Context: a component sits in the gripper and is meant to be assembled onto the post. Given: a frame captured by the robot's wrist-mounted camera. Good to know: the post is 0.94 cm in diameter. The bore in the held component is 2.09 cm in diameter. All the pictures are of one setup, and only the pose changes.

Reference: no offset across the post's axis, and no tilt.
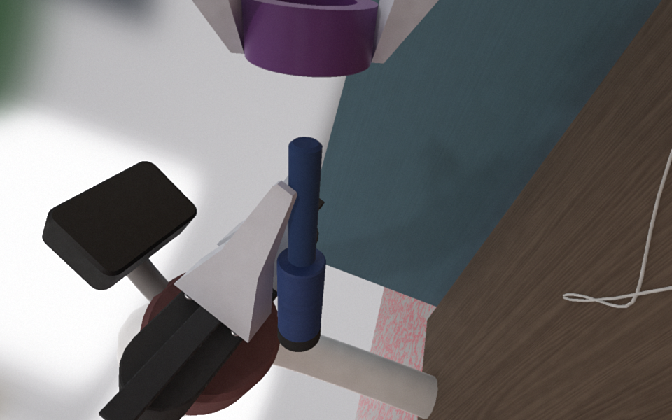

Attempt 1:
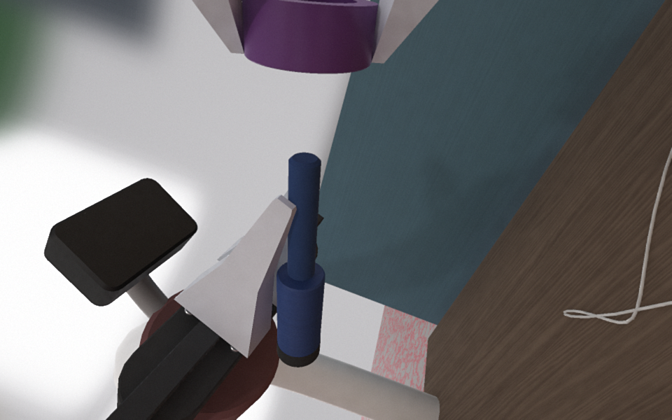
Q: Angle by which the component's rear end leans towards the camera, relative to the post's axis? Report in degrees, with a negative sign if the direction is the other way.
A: 0.0
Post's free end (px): (305, 157)
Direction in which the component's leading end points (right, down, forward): [-0.08, 0.84, 0.54]
